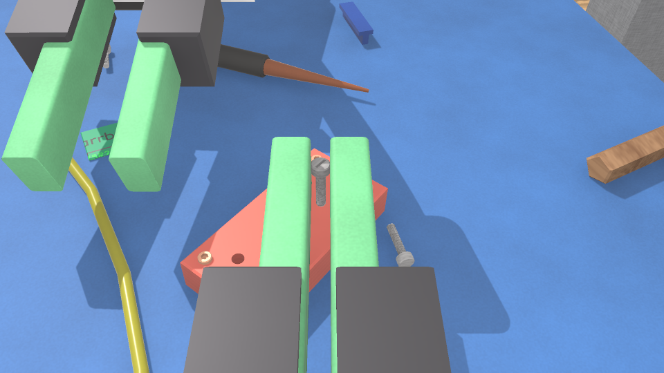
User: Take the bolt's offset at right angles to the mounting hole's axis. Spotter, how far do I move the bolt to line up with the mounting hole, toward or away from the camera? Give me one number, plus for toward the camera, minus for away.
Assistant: +8 mm

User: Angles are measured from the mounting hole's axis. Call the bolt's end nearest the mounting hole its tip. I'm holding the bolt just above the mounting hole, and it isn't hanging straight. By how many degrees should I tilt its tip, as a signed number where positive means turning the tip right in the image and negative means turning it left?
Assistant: -2°

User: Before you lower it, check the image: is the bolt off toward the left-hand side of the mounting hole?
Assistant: No

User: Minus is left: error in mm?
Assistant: 26 mm

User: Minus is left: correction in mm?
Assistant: -26 mm
